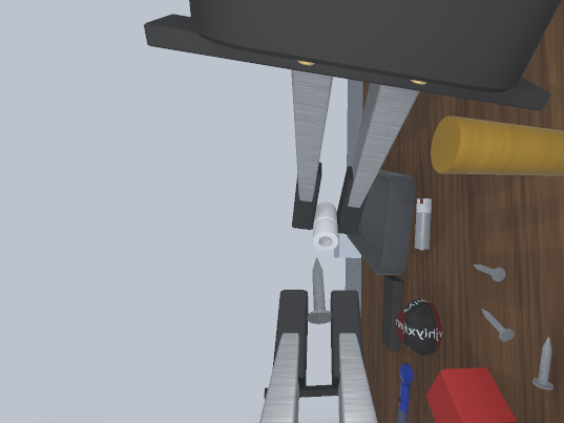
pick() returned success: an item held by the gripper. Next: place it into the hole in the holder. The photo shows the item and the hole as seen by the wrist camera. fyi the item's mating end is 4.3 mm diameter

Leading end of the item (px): [316, 257]
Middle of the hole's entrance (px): [325, 241]
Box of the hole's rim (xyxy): [318, 236, 332, 246]
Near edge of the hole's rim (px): [325, 236]
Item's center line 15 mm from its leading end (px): [318, 289]
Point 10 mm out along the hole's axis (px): [325, 257]
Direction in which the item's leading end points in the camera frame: [-0.06, -0.75, 0.66]
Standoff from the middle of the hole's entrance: 10.6 mm
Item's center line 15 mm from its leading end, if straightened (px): [316, 285]
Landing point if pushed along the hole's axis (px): [317, 241]
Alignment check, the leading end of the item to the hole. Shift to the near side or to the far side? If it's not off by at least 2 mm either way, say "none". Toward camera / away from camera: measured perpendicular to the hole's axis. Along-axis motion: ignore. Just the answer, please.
none
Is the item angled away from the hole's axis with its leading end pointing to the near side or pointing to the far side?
Near side
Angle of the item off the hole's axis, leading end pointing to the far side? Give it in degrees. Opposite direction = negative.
-10
